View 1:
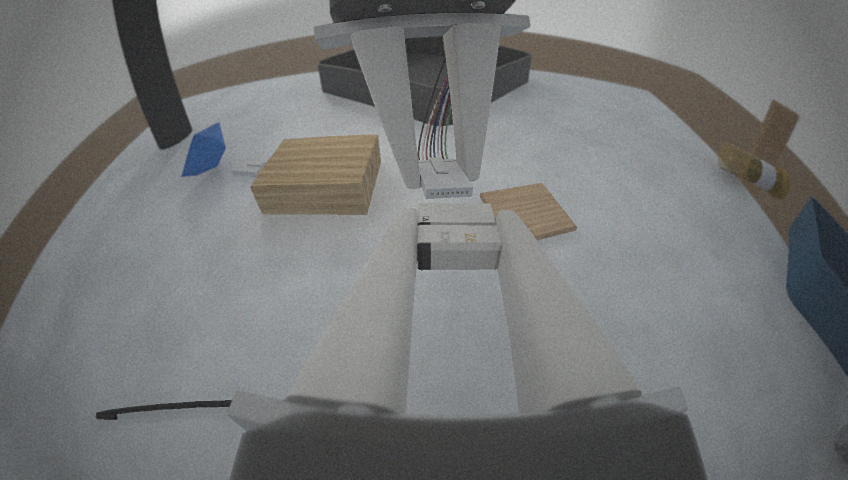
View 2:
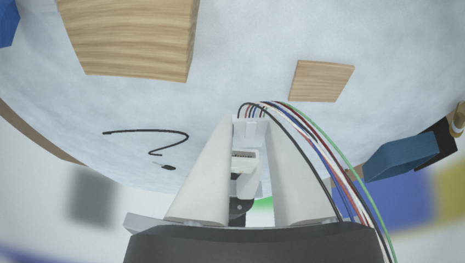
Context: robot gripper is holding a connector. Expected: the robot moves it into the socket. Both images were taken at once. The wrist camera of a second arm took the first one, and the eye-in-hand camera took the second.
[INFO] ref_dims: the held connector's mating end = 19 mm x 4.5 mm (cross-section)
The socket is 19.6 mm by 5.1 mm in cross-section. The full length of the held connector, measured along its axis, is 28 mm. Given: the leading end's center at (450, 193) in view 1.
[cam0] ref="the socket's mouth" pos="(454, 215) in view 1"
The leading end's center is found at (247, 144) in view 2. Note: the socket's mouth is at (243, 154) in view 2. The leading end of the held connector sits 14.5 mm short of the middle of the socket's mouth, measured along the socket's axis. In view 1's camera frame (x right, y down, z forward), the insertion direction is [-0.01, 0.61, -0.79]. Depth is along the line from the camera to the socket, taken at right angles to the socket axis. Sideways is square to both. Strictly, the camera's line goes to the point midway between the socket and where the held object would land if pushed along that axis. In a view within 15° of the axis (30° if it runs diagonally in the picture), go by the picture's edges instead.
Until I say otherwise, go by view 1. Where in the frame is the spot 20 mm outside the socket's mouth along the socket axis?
(450, 188)
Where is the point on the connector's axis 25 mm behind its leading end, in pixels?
(436, 166)
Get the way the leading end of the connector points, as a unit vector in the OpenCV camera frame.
[0.18, 0.60, -0.78]
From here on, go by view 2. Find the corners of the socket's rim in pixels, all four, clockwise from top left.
(229, 150), (255, 152), (255, 158), (230, 156)
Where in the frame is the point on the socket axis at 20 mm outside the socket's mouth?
(250, 139)
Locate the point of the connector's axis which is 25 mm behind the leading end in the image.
(250, 120)
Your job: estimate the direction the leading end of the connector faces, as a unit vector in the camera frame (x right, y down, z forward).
[0.00, 0.60, 0.80]
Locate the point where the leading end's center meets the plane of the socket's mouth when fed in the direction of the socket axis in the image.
(242, 155)
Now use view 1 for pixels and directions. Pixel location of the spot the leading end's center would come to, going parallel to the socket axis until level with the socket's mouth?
(452, 213)
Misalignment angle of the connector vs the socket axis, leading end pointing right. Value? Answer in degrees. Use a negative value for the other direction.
11
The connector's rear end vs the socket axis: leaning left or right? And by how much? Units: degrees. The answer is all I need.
left, 11 degrees
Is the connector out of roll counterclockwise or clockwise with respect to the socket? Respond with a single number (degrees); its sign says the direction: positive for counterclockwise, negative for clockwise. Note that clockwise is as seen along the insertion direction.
2
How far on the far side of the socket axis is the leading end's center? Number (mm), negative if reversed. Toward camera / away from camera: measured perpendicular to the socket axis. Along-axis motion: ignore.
-1
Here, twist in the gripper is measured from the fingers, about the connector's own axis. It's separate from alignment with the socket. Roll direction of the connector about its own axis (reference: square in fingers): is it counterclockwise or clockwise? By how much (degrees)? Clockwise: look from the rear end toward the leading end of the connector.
counterclockwise, 5 degrees
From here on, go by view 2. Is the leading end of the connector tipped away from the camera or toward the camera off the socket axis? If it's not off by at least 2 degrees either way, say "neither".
away
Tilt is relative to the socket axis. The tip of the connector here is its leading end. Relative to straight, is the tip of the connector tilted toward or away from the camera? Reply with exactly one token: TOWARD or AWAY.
AWAY
